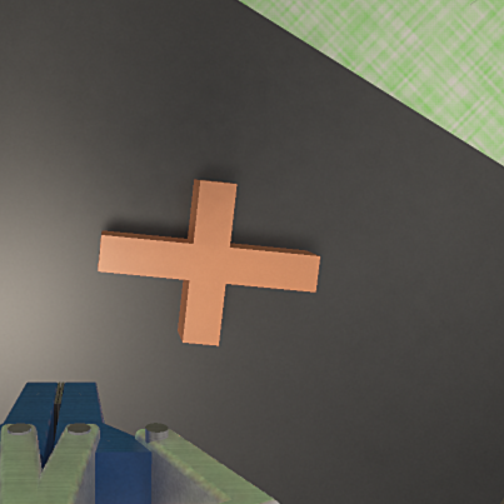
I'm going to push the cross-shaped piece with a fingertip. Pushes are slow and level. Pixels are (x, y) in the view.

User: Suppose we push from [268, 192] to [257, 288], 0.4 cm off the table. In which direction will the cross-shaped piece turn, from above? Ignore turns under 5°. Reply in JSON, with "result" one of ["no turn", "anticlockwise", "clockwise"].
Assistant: {"result": "clockwise"}
